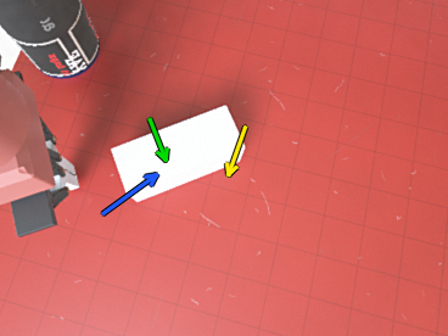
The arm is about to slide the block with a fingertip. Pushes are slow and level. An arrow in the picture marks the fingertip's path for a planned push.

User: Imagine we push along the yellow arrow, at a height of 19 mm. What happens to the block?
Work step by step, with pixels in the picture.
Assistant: The push goes from (245, 127) to (228, 174).
In the picture, it goes mostly down.
The center of mass is at (179, 155).
The push's line passes right of the center of mass.
Pushing down, right of the center of mass, turns it clockwise.
Answer: It slides, and turns clockwise by about 25° (seen from above).
